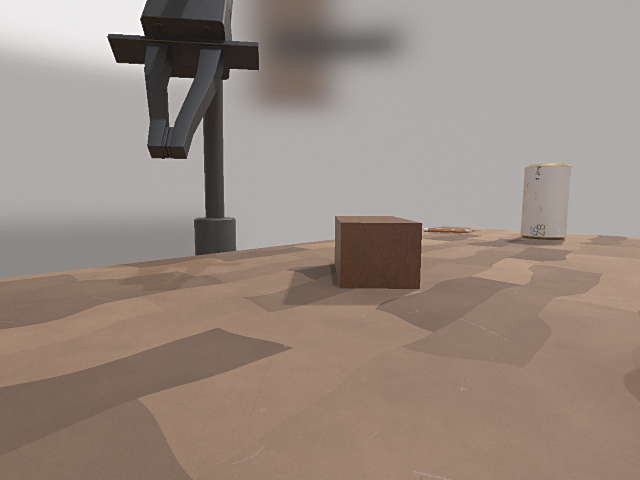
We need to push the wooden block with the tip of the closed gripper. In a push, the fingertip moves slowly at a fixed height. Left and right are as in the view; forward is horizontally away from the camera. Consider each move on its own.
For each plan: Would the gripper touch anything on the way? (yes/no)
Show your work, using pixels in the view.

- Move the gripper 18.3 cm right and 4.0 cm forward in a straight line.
Path of the gripper's tip: [167, 152] to [441, 160]
Height above the table: 9.2 cm to 9.2 cm
Nothing is in the way.
Answer: no

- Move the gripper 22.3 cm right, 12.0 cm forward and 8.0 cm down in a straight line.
Path of the gripper's tip: [167, 152] to [452, 253]
Height above the table: 9.2 cm to 1.2 cm
After 13.7 cm, a finger hits the wooden block at [356, 219].
Answer: yes

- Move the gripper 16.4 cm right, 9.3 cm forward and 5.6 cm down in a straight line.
Path of the gripper's tip: [167, 152] to [397, 230]
Height above the table: 9.2 cm to 3.6 cm
After 14.6 cm, a finger hits the wooden block at [338, 219].
Answer: yes

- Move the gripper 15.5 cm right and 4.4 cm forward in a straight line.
Path of the gripper's tip: [167, 152] to [400, 161]
Height above the table: 9.2 cm to 9.2 cm
Nothing is in the way.
Answer: no

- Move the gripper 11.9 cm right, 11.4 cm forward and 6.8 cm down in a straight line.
Path of the gripper's tip: [167, 152] to [345, 240]
Height above the table: 9.2 cm to 2.4 cm
After 14.8 cm, a finger hits the wooden block at [336, 217].
Answer: yes
